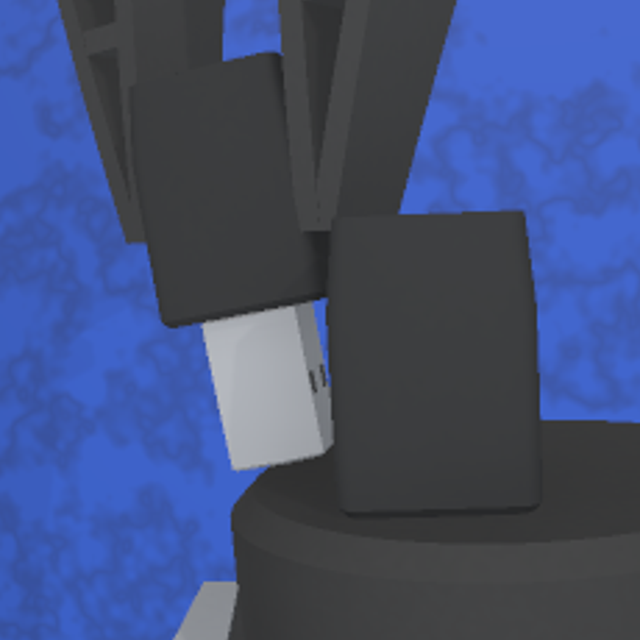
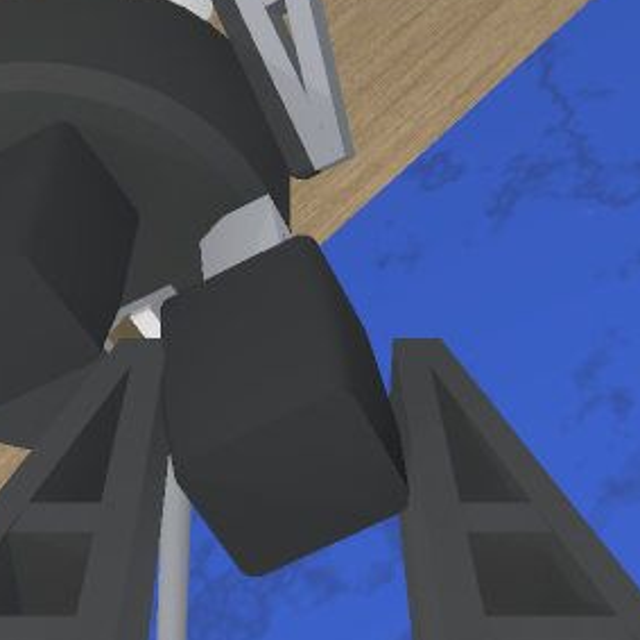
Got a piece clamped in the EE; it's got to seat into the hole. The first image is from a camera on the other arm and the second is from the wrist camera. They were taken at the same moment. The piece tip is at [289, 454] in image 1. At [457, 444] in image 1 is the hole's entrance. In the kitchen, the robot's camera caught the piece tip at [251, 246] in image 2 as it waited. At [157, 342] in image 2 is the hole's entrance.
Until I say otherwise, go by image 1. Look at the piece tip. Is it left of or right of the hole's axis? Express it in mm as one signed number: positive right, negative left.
-14

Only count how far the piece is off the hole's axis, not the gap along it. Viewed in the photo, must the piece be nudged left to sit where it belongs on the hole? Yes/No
No

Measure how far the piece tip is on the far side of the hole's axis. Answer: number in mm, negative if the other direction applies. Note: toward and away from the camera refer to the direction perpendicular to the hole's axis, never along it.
-3

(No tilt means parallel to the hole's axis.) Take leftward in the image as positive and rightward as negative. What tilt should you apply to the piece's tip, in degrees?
8°

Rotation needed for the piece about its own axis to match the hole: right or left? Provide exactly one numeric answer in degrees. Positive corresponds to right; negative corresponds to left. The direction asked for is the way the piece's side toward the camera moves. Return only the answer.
+3

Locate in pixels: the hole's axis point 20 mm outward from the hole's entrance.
[447, 207]

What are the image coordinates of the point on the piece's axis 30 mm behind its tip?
[220, 88]

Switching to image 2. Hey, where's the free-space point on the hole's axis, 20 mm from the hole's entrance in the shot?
[131, 504]

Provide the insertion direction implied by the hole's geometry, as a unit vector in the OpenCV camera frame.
[0.00, -0.50, 0.87]

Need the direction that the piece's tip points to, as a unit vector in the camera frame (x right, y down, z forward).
[-0.11, -0.43, 0.90]

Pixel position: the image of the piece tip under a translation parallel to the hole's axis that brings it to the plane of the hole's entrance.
[251, 242]

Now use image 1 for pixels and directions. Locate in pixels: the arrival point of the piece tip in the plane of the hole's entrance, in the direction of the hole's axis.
[290, 462]

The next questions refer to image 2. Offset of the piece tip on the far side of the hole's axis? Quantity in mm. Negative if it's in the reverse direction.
-12

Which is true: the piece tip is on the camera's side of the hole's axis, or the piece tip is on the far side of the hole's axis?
Camera's side
